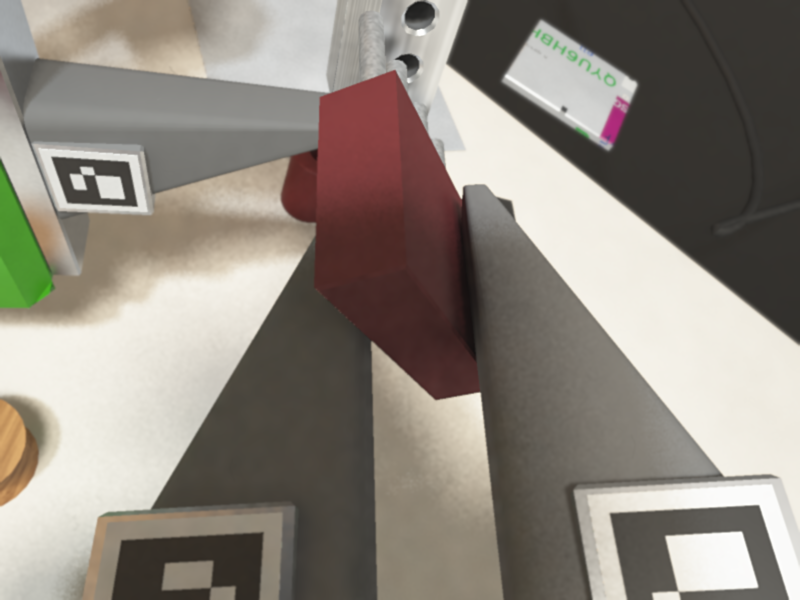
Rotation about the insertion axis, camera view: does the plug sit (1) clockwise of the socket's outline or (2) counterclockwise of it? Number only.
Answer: 2
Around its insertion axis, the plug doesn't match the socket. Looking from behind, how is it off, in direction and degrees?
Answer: Counter-clockwise by 35°
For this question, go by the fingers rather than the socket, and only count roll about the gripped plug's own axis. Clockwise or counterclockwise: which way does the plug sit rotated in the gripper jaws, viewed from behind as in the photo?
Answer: Counterclockwise
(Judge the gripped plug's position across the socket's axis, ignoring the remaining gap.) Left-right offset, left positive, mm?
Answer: -1 mm
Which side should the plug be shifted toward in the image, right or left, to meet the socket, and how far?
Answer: Left, 1 mm
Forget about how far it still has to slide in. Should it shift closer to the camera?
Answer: No
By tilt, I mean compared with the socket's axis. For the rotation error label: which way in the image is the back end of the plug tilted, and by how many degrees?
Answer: Left, 9°
